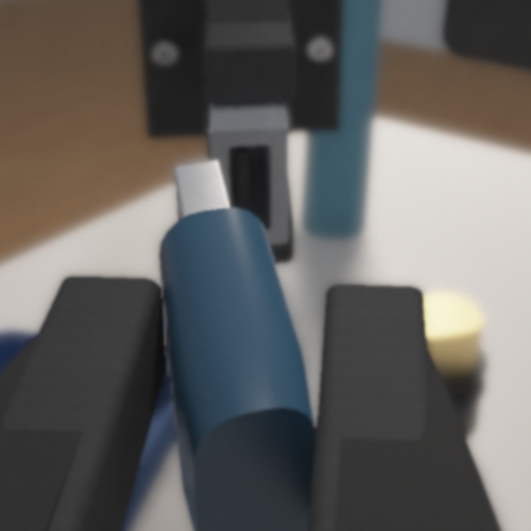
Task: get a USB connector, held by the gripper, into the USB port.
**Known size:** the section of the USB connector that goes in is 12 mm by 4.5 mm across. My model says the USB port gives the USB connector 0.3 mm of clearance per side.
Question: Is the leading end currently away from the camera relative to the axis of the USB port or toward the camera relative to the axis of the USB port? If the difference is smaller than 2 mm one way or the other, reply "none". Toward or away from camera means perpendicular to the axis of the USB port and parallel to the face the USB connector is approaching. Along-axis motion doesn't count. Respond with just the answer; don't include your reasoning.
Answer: Toward
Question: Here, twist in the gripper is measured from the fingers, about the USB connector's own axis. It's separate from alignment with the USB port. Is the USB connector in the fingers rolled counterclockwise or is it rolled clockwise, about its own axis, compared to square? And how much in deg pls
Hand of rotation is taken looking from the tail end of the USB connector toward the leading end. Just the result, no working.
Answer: 0°
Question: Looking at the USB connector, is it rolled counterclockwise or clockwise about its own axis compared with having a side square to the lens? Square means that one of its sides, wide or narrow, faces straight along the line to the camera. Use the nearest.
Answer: Clockwise
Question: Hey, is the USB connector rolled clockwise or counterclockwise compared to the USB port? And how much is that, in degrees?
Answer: 0°
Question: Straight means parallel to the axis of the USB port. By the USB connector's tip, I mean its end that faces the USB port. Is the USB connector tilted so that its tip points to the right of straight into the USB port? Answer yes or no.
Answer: no
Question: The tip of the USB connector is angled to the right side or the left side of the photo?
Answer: It is angled to the left side.
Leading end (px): [198, 211]
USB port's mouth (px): [250, 189]
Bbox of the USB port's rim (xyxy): [228, 144, 271, 232]
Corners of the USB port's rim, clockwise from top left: [228, 146], [270, 144], [271, 230], [230, 232]
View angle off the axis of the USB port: 35°
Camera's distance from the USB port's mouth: 11.4 cm
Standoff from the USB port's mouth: 14 mm
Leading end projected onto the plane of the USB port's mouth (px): [201, 137]
